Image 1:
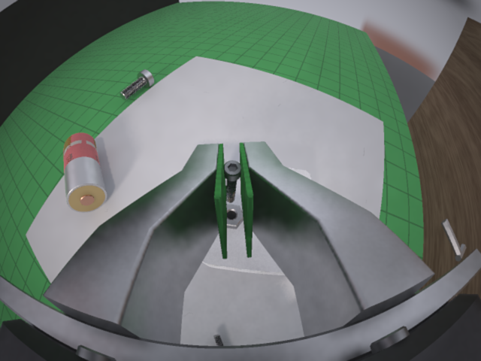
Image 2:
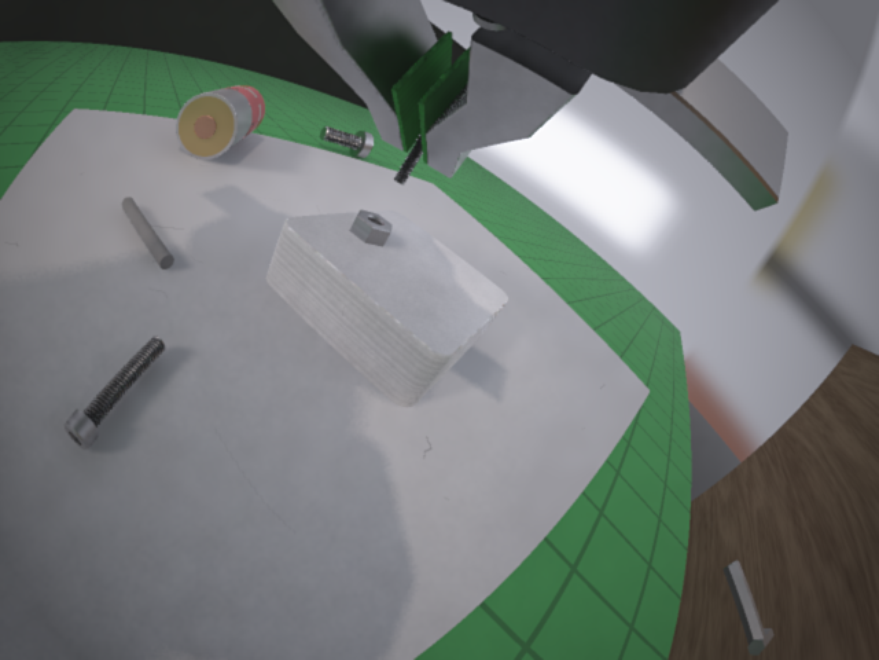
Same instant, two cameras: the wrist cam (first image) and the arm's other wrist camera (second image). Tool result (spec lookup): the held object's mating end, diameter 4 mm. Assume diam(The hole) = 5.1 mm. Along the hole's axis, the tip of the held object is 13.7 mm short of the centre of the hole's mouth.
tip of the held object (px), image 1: (230, 199)
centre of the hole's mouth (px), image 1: (231, 214)
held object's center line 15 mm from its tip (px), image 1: (231, 185)
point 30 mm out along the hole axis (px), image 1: (229, 188)
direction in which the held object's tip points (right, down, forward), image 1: [-0.07, 0.48, 0.88]
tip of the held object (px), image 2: (398, 181)
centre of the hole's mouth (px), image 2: (375, 220)
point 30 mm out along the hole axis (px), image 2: (422, 135)
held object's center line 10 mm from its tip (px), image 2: (415, 154)
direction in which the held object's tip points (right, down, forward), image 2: [-0.52, 0.68, 0.52]
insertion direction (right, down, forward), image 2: [-0.50, 0.73, 0.48]
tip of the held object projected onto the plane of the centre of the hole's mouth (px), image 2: (379, 218)
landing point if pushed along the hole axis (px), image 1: (231, 209)
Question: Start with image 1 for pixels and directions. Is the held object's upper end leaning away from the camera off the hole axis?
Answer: no
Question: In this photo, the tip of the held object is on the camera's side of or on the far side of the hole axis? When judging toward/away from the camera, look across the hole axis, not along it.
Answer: far side
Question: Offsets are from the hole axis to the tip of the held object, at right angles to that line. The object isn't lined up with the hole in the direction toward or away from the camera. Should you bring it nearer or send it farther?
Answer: Nearer
